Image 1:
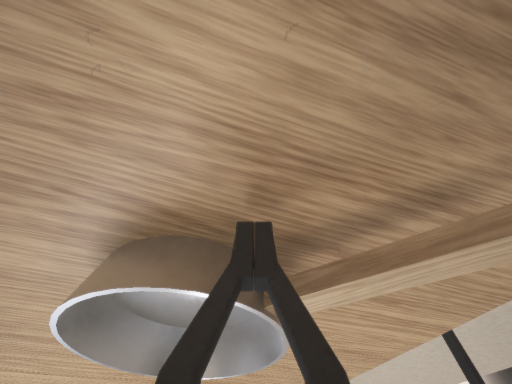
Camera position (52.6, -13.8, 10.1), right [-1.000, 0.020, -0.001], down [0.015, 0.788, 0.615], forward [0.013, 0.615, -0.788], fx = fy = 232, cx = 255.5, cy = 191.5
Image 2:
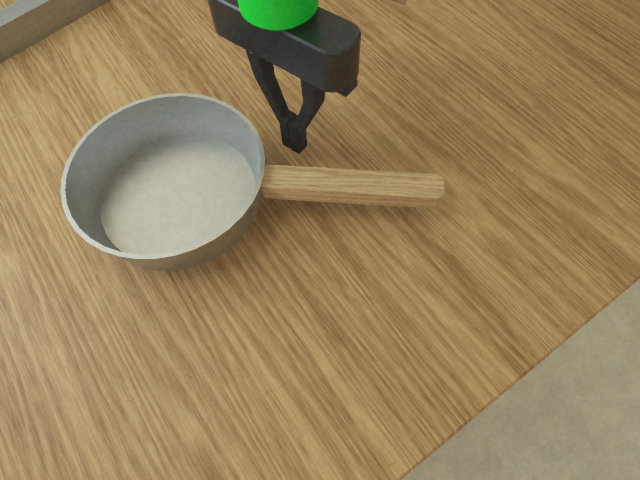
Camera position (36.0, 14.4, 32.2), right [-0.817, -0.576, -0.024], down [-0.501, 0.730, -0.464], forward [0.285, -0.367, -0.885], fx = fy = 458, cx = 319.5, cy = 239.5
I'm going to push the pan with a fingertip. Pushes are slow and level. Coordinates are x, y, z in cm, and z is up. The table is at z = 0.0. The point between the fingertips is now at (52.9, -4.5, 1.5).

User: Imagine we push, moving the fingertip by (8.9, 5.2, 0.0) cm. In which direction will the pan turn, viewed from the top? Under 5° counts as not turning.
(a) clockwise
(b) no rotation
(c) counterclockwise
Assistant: c

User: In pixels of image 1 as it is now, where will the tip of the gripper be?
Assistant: (126, 283)

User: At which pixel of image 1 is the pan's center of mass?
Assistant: (196, 304)

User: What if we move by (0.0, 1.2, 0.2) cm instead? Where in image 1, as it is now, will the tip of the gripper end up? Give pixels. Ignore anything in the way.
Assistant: (254, 246)

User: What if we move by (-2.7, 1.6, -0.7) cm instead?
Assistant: (299, 237)
